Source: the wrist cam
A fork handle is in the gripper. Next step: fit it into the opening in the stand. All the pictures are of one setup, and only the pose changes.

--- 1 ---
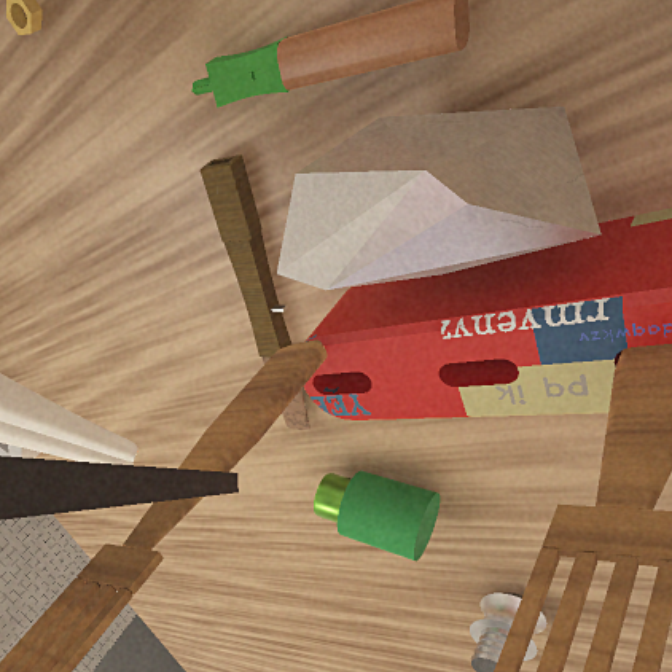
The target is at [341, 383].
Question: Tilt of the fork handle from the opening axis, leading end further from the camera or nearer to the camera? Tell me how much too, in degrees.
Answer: 0°
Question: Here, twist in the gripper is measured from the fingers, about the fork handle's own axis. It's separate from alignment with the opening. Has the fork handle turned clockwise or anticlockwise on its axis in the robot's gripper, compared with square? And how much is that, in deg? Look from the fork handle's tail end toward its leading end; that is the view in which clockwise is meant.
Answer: anticlockwise, 2°
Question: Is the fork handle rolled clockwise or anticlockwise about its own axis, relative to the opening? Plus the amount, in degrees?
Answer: anticlockwise, 2°
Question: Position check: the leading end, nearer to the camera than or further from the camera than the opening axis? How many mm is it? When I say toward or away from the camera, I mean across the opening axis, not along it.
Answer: nearer, 3.6 mm
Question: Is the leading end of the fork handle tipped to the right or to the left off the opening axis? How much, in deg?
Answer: right, 1°

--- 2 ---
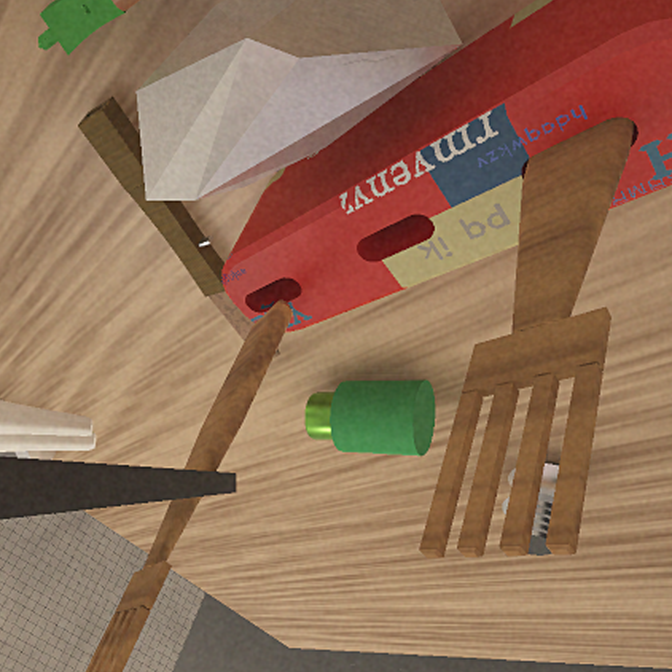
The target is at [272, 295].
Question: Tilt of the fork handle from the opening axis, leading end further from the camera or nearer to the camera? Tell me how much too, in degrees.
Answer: nearer, 1°
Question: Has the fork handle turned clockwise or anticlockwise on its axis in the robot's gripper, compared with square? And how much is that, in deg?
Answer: anticlockwise, 27°
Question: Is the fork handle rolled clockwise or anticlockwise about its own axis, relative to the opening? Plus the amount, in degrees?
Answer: anticlockwise, 16°
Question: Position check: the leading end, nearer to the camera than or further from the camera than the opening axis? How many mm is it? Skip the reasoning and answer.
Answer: further, 2.1 mm
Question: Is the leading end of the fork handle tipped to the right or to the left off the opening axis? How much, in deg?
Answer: right, 1°

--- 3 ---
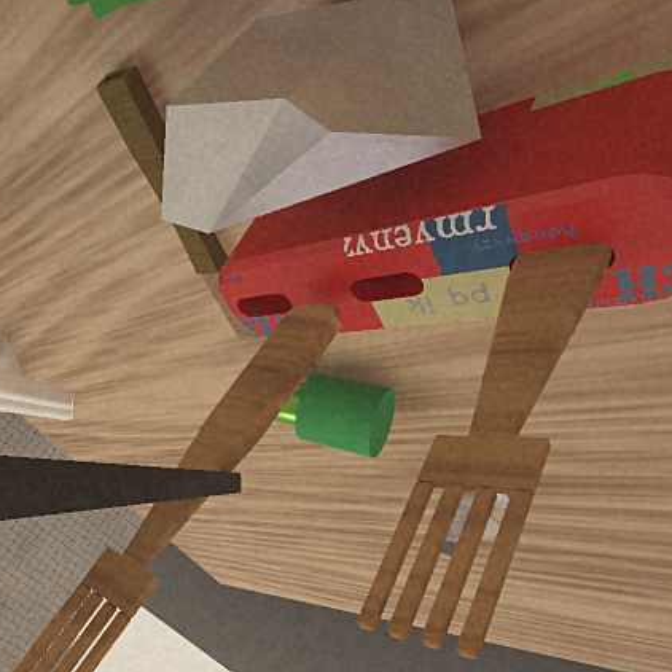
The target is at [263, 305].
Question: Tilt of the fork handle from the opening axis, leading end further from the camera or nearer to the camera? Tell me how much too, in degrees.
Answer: nearer, 8°
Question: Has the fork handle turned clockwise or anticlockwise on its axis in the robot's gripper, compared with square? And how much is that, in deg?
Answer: clockwise, 4°
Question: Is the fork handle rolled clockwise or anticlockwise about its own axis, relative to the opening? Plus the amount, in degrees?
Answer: clockwise, 4°
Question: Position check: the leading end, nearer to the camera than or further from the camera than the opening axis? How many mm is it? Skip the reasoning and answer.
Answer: nearer, 16.3 mm
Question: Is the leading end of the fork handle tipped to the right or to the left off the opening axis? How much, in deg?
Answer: right, 6°

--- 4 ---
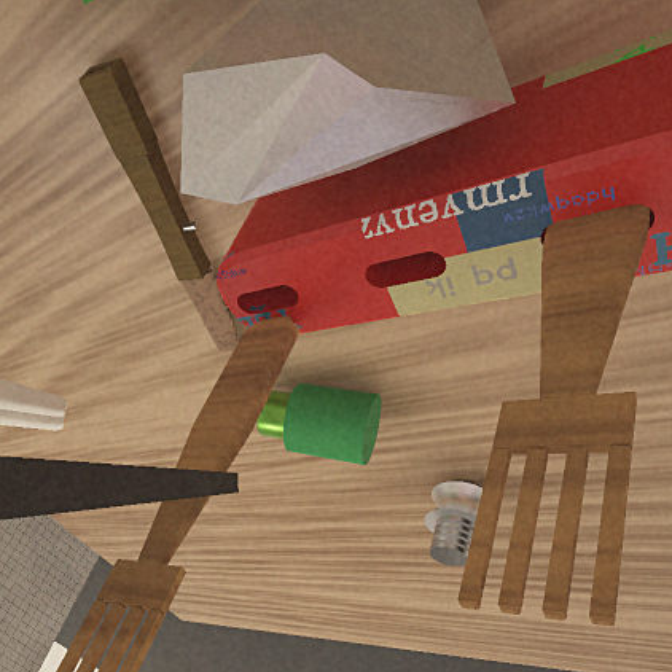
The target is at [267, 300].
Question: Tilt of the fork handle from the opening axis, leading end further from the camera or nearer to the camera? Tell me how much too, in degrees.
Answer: further, 2°
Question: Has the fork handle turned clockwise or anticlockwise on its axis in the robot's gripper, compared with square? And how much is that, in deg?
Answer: clockwise, 3°
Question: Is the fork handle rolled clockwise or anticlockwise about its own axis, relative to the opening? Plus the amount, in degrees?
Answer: clockwise, 1°
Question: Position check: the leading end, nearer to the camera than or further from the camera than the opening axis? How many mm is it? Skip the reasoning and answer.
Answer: further, 5.8 mm
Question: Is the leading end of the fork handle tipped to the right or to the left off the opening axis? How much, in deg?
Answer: right, 2°

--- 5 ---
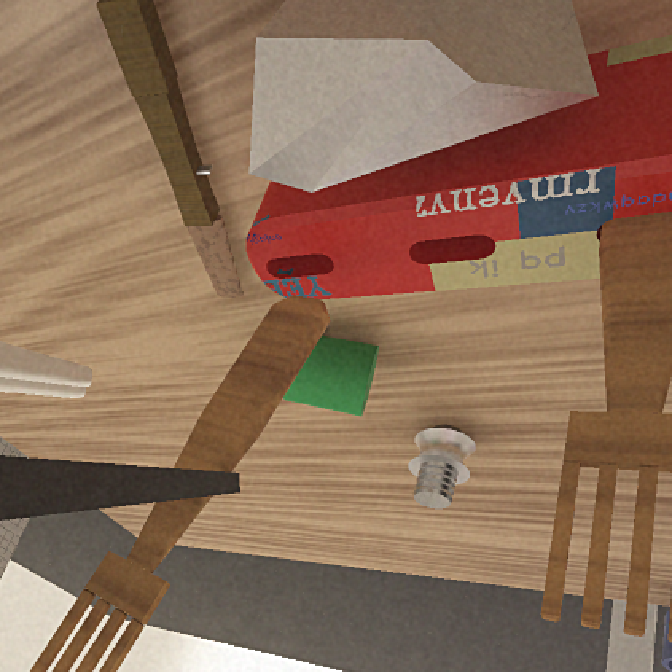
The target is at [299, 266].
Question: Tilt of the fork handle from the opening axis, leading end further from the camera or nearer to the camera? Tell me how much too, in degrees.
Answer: nearer, 6°
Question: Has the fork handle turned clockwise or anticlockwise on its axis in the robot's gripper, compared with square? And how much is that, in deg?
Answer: clockwise, 12°
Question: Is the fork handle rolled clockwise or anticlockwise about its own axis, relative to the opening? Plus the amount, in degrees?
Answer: clockwise, 1°
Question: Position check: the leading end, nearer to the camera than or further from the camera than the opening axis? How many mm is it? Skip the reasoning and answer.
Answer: further, 0.4 mm
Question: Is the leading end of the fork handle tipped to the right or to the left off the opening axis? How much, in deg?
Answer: right, 12°

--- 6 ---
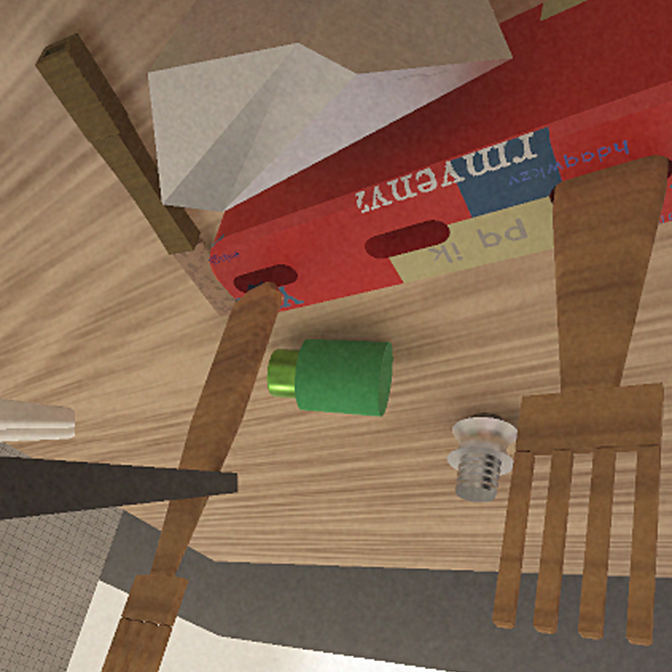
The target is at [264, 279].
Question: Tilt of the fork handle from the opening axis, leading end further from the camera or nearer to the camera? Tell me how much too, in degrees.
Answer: nearer, 1°
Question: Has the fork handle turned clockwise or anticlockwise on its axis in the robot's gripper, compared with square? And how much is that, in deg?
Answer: anticlockwise, 13°
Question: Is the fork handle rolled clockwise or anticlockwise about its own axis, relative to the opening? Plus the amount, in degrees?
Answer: anticlockwise, 13°
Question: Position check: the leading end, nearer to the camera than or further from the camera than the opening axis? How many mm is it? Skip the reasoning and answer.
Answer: further, 3.3 mm
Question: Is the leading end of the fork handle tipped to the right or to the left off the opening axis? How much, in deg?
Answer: right, 1°

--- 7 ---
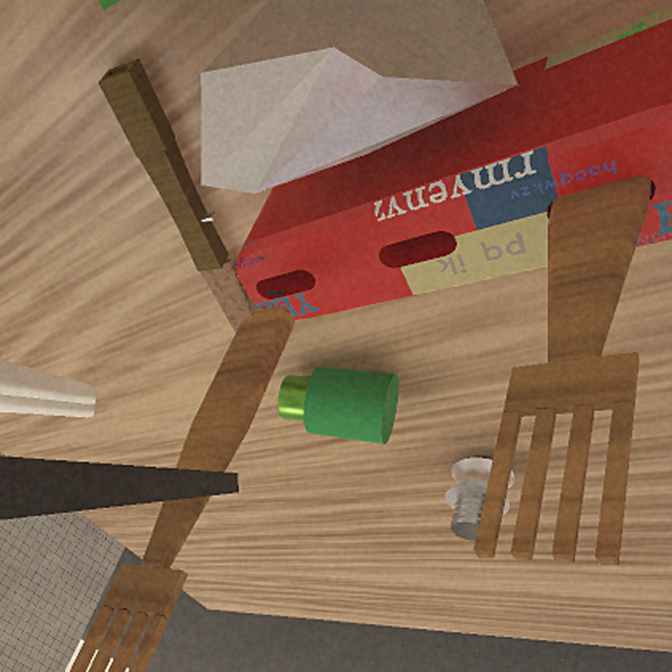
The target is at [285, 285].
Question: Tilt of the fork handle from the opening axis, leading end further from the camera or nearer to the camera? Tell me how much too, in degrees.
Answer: 0°
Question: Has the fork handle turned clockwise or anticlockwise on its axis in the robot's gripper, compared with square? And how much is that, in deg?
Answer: 0°
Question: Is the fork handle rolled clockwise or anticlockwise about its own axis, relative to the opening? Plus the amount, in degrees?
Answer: 0°
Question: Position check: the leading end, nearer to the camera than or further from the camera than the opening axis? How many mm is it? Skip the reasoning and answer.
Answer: further, 0.1 mm
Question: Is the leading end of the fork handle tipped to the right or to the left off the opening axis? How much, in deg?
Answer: 0°

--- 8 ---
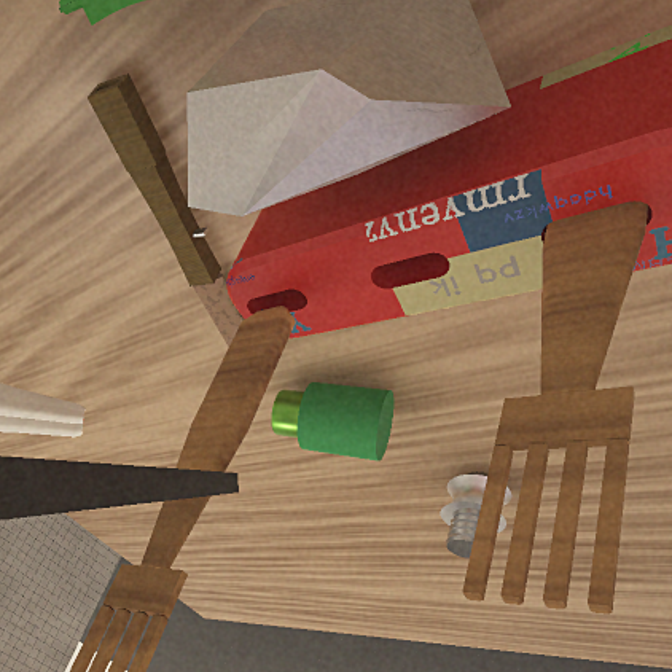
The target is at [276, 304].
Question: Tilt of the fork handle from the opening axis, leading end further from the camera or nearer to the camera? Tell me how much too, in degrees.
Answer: 0°
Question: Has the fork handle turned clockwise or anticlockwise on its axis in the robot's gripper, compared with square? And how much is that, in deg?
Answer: 0°
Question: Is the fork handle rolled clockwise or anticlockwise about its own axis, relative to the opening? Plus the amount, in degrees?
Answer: 0°
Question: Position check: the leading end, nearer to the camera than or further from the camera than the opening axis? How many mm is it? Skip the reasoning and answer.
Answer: 0.0 mm
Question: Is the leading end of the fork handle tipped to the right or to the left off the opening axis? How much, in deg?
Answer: 0°
